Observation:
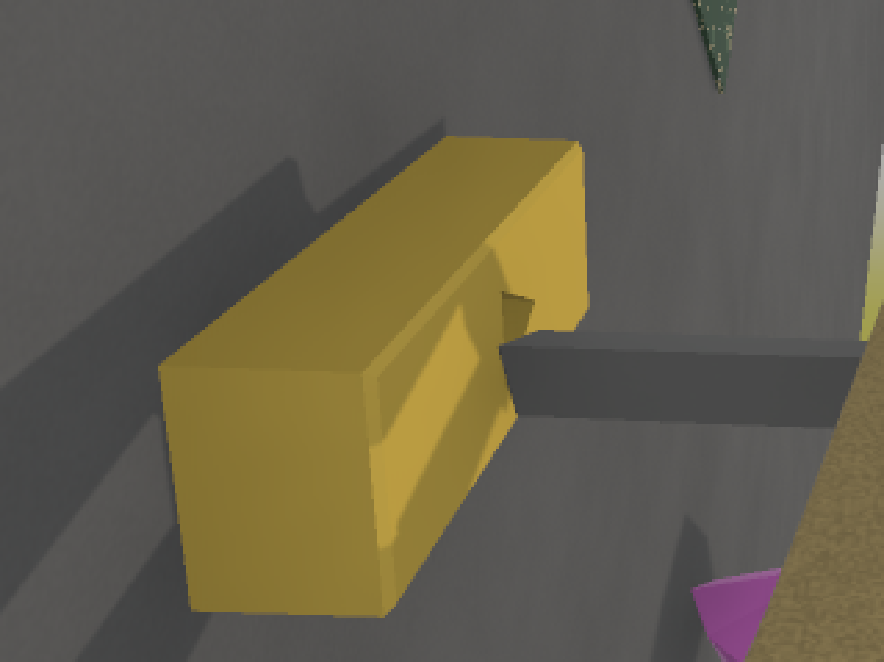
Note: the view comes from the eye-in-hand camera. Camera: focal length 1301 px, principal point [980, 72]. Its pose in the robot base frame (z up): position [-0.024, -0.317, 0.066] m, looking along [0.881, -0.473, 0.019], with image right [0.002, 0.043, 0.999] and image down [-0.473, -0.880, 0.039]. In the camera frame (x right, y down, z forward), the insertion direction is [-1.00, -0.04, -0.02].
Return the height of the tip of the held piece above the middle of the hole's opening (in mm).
1 mm

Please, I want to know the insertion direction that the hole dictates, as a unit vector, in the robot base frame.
[0.00, 0.00, -1.00]

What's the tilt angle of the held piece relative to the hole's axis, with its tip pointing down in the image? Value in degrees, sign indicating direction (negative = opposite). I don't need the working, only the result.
0

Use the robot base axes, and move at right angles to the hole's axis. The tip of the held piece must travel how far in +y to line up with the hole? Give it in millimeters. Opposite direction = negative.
2

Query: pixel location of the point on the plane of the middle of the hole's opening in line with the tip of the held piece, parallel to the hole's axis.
[508, 363]

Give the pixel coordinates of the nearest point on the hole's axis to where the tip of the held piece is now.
[521, 328]

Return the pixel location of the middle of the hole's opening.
[514, 327]

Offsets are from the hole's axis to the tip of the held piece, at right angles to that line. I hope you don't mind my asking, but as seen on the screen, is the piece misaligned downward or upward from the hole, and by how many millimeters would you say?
Downward, 4 mm

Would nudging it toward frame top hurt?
No

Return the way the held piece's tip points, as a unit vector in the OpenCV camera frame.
[-1.00, -0.01, 0.10]

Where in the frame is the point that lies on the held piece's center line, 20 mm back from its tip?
[692, 369]

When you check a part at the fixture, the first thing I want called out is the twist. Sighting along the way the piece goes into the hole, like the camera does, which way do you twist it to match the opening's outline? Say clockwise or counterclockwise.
clockwise

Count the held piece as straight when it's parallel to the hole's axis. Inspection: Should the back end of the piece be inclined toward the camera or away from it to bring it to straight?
The back end should be inclined 7° away from the camera.

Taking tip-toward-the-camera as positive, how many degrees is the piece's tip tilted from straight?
-7 degrees

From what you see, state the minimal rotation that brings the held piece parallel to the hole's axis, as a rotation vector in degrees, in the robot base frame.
[4, 5, 0]

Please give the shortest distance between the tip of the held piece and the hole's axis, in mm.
4 mm
